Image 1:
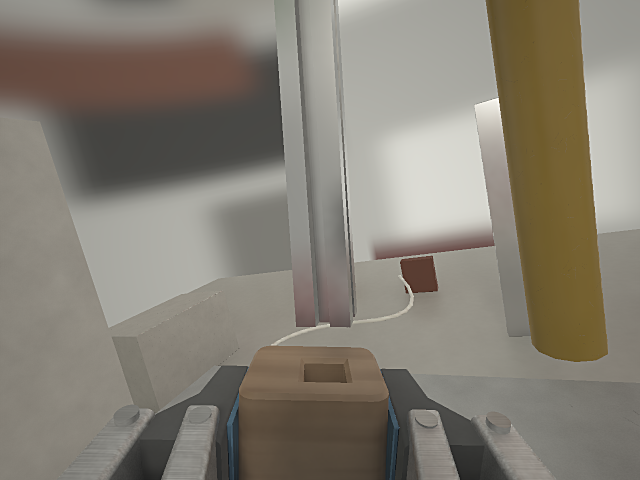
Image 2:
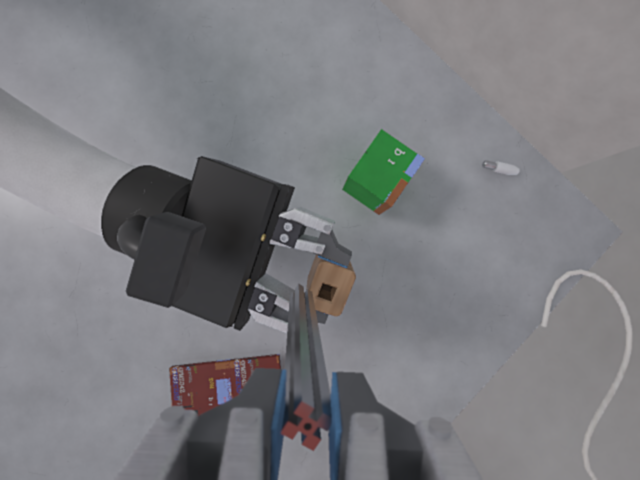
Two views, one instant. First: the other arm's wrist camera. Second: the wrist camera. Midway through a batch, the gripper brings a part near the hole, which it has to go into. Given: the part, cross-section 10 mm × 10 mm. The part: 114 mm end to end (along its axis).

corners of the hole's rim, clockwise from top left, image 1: [304, 359], [343, 360], [347, 380], [303, 379]
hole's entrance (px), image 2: [327, 292]
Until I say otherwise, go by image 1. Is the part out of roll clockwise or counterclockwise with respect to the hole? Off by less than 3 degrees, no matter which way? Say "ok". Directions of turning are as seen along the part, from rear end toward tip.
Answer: clockwise
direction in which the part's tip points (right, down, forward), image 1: [0.06, 1.00, 0.03]
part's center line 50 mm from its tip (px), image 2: [302, 326]
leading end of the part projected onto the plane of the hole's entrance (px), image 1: [325, 412]
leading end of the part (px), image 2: [301, 294]
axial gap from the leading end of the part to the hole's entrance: 18.9 mm
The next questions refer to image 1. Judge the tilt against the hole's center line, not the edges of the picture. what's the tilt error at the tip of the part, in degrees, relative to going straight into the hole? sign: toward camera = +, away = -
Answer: +2°
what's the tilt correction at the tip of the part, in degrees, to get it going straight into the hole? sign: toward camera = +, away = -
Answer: -2°
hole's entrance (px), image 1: [324, 369]
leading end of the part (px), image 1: [328, 318]
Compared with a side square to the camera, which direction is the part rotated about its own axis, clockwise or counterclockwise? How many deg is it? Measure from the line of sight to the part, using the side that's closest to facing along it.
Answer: clockwise, 13 degrees
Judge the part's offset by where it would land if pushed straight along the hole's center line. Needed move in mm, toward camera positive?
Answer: -17.6 mm
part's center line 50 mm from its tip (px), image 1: [311, 56]
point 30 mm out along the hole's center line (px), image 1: [327, 251]
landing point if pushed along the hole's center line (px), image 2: [302, 284]
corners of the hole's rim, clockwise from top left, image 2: [322, 283], [337, 288], [331, 302], [317, 297]
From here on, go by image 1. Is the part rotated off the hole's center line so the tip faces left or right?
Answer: right
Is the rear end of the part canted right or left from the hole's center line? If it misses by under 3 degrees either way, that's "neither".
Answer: left
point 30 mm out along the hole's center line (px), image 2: [328, 311]
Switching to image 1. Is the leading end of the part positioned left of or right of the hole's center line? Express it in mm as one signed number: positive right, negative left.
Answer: +0.5
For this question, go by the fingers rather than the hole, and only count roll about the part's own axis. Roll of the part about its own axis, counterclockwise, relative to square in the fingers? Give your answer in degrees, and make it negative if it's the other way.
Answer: -30
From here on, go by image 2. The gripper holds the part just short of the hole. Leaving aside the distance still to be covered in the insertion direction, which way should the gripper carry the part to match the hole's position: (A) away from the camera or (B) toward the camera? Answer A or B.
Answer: A
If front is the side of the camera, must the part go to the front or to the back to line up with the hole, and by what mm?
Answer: To the back, 5.6 mm.
